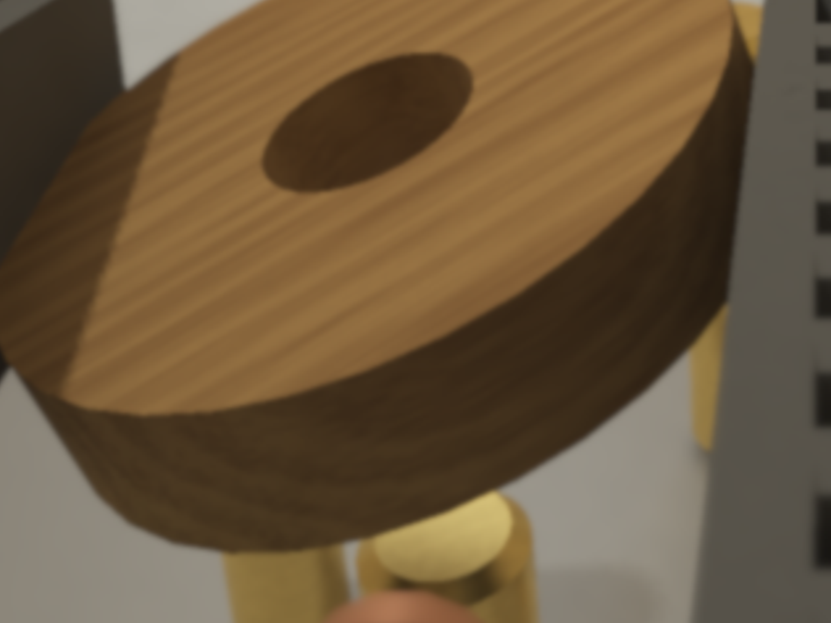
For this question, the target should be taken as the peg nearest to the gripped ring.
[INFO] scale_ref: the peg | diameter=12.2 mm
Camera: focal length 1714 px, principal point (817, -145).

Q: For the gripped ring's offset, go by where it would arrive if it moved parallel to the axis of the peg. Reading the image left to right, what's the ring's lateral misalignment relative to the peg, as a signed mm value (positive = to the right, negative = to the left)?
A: +1 mm

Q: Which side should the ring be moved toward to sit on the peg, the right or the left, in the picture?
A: left

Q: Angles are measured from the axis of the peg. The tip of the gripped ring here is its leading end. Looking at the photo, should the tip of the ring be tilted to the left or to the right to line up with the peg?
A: To the left.

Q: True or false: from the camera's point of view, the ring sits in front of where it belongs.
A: False

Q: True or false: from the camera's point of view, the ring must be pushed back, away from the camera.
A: False

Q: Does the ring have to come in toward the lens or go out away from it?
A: in
